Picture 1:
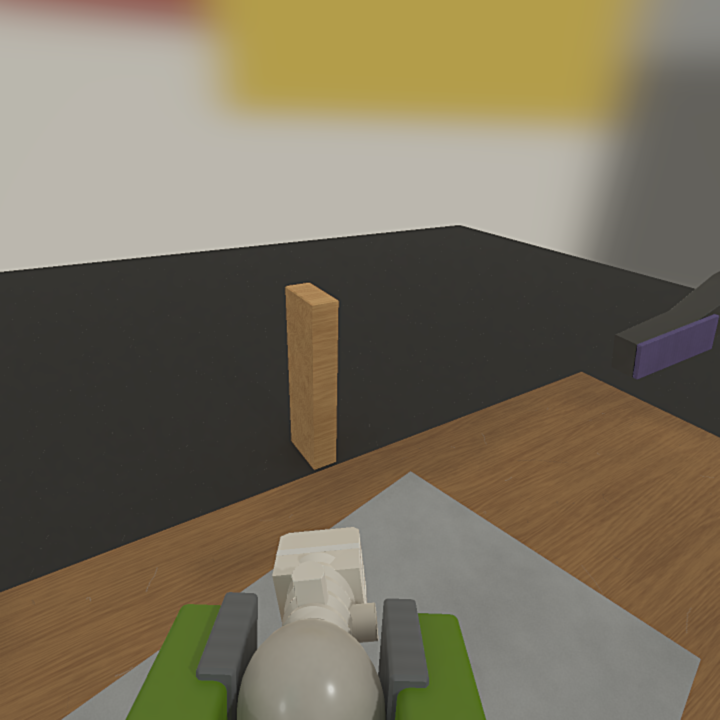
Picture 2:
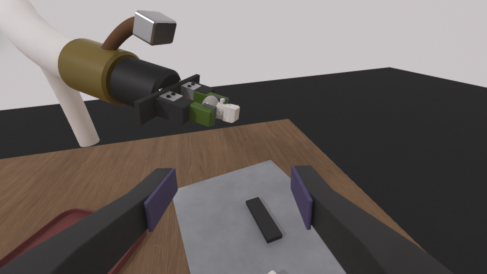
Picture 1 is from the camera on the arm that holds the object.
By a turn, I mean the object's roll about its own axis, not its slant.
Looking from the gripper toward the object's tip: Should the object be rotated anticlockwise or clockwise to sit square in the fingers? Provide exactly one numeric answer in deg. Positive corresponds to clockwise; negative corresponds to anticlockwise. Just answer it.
9
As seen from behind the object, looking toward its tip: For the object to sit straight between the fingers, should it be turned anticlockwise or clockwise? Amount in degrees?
clockwise, 9°
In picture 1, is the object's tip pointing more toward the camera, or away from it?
away
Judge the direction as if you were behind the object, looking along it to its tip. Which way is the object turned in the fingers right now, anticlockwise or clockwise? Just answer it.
anticlockwise
